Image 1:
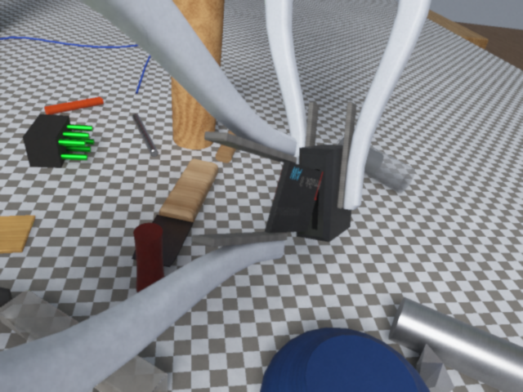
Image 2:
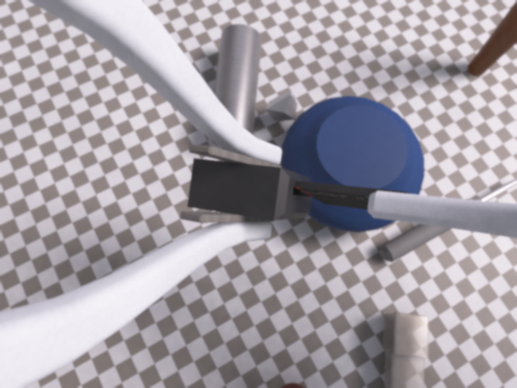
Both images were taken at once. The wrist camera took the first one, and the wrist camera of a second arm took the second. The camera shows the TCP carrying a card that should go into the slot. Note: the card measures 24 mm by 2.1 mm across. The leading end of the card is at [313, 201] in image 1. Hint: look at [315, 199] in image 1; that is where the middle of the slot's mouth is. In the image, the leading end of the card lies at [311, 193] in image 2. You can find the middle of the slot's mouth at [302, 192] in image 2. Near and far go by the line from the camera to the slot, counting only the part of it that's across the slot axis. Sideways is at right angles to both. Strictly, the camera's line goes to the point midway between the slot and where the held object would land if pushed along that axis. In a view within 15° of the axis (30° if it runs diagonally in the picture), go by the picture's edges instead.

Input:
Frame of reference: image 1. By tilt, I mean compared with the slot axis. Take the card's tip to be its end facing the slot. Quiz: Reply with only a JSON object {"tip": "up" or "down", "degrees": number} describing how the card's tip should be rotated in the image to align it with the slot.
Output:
{"tip": "up", "degrees": 11}

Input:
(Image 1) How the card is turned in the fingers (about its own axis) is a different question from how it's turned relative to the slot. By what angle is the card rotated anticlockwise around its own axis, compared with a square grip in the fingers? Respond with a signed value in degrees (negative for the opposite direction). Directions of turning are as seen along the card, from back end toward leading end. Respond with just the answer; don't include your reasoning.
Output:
-9

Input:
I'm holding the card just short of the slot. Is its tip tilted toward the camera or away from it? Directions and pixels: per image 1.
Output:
Away from the camera.

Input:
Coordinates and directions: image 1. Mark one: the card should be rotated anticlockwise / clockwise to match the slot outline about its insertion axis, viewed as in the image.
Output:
anticlockwise

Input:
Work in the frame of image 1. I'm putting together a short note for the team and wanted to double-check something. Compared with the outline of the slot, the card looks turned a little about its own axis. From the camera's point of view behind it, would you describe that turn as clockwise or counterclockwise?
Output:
Clockwise

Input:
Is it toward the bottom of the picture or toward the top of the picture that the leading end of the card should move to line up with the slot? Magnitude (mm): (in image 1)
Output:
0.1 mm up

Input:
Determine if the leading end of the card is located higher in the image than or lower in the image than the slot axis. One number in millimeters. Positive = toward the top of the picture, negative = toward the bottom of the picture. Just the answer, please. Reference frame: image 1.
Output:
-0.1
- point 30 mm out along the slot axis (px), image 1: [281, 214]
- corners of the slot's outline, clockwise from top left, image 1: [313, 168], [320, 169], [317, 229], [311, 229]
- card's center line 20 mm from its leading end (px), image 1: [292, 198]
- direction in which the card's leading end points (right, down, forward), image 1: [0.46, 0.05, 0.88]
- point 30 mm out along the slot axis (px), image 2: [400, 204]
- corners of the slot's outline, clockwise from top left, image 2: [293, 186], [311, 190], [310, 197], [292, 194]
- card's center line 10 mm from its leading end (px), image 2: [340, 196]
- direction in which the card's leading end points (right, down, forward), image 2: [-0.85, -0.11, 0.52]
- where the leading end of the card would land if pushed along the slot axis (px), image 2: [302, 192]
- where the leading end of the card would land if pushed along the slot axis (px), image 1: [315, 200]

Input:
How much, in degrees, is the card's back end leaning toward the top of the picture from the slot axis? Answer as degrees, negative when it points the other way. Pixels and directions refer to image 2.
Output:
+1

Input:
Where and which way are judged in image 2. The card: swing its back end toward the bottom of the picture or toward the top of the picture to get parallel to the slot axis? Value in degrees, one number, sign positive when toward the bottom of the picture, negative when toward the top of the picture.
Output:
+1
